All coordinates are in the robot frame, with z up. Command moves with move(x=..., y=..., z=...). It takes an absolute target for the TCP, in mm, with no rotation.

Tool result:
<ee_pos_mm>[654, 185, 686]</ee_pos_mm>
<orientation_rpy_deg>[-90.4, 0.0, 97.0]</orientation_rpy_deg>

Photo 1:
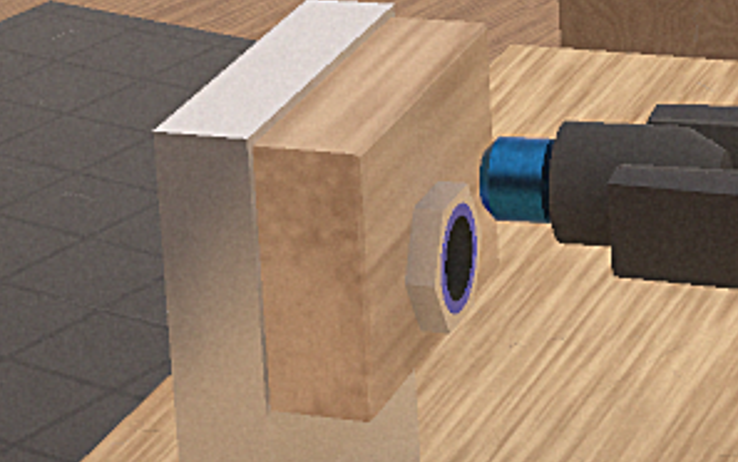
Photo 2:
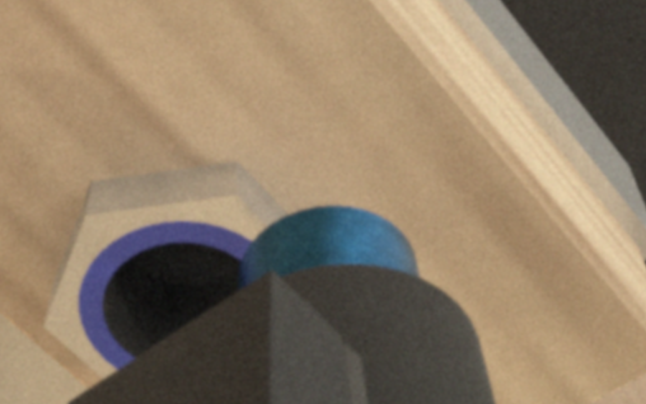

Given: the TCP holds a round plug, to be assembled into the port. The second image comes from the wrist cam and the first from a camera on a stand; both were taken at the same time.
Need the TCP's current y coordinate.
185
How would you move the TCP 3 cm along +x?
move(x=684, y=185, z=686)
